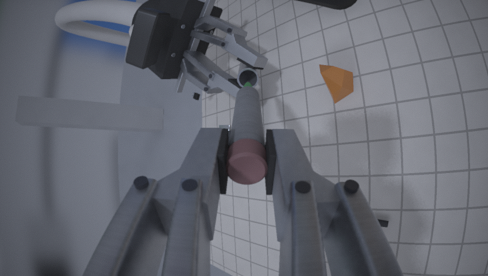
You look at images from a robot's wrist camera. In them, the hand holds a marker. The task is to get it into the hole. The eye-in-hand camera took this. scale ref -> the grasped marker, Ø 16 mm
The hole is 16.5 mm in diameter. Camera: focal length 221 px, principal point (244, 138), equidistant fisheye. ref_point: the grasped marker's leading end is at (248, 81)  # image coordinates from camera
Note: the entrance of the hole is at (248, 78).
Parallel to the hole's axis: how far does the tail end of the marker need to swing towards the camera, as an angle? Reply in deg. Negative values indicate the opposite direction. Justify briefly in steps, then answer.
Leading end at (248, 81)
50 mm back along its center line: (247, 103)
If it were straight, that would be at (247, 103)
The difference has a component of 0.0 px further from the camera
At about 1.45 px/mm, that's 0.0 / 1.45 = 0.0 mm
Its tail end leans asin(0.0 / 50) = 0° that way
Answer: 0

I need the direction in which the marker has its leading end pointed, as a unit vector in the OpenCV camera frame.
[0.02, -0.52, 0.86]

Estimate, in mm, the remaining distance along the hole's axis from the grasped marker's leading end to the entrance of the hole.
Can't tell exactly at this size: about 3 to 24 mm. A closer look would help.

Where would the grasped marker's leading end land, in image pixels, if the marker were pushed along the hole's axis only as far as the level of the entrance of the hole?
(248, 77)
